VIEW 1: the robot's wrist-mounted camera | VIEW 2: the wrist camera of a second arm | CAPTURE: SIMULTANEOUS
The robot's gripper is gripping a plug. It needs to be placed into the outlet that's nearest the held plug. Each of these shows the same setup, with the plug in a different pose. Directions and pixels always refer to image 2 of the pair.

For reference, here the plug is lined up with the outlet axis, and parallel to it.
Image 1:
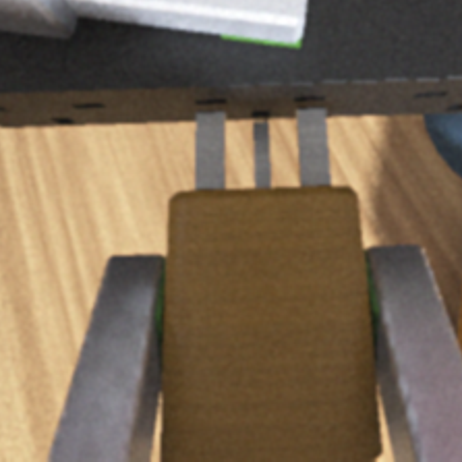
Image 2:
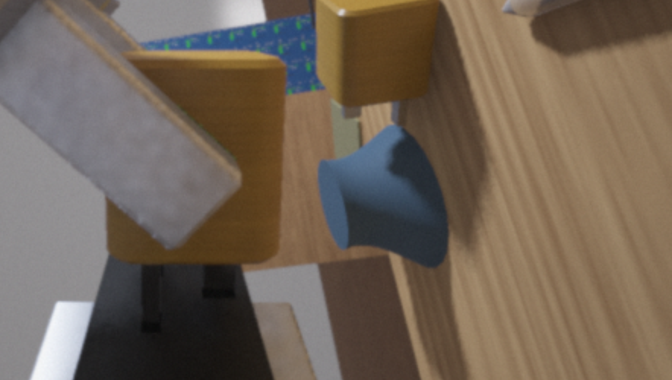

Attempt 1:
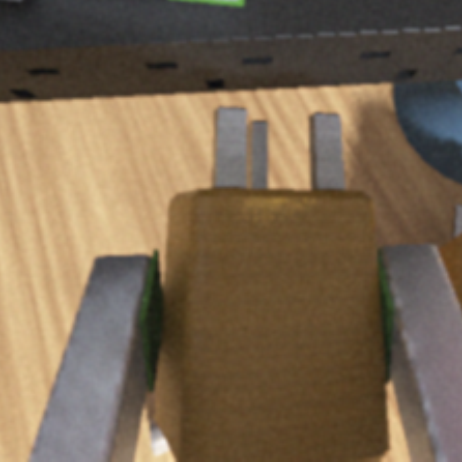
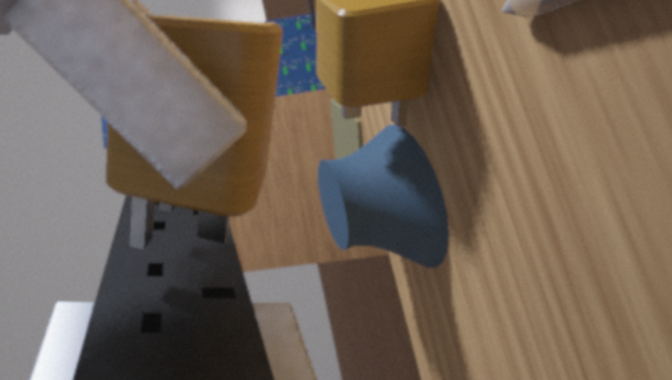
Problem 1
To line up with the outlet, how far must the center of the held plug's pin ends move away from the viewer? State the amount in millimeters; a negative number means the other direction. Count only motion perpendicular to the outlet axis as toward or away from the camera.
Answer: -12.0
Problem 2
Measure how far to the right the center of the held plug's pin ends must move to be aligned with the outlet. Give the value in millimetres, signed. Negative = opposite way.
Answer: 1.0
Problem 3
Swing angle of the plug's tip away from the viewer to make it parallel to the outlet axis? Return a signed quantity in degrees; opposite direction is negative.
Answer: -3

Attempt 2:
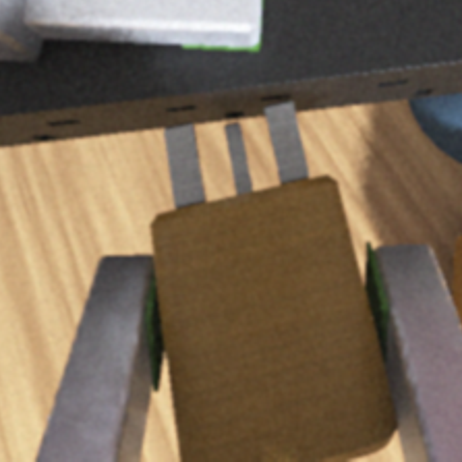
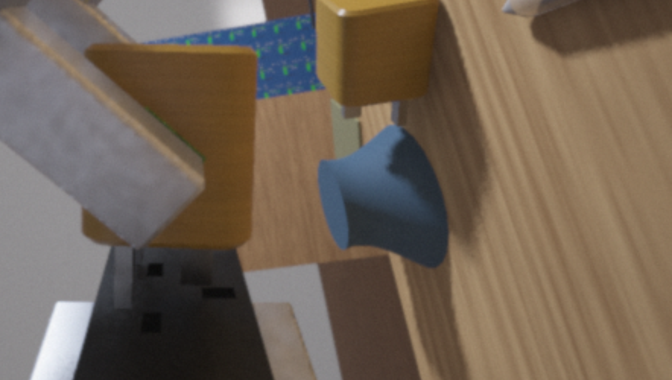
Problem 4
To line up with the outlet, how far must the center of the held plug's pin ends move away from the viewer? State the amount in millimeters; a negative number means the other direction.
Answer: 0.3
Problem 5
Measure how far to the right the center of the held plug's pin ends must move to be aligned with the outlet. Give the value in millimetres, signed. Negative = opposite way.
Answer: 6.0
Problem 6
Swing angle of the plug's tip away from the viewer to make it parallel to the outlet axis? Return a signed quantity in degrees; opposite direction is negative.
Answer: 6

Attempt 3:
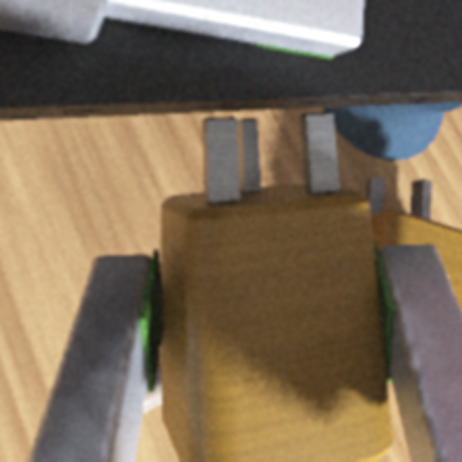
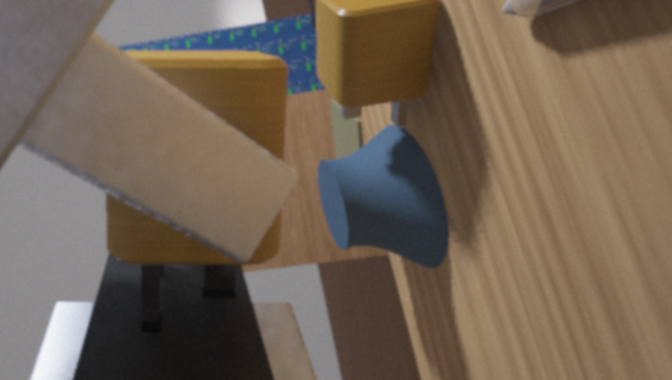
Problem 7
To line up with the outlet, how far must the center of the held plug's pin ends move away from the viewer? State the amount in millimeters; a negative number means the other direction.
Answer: 0.0
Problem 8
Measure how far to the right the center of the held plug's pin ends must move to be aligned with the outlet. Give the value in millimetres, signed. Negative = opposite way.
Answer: 0.0
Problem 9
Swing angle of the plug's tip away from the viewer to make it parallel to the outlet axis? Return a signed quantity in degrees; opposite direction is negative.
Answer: 0

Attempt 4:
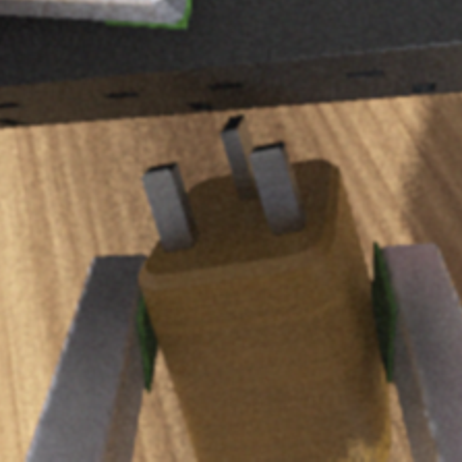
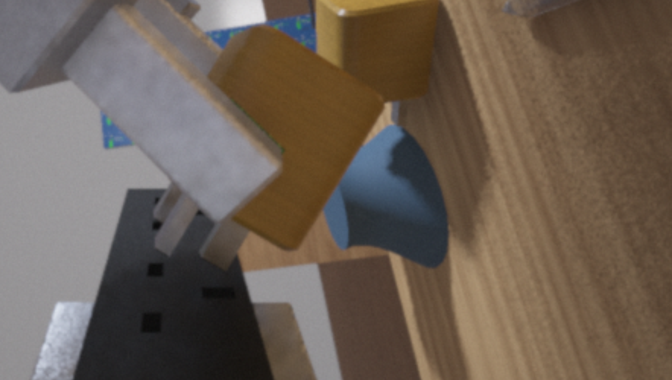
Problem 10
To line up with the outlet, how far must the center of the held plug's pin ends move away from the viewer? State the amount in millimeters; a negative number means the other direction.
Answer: -7.7
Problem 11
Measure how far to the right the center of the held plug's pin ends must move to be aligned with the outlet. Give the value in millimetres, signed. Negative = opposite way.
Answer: 0.4
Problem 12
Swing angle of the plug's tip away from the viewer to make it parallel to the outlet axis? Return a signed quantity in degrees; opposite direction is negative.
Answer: 10
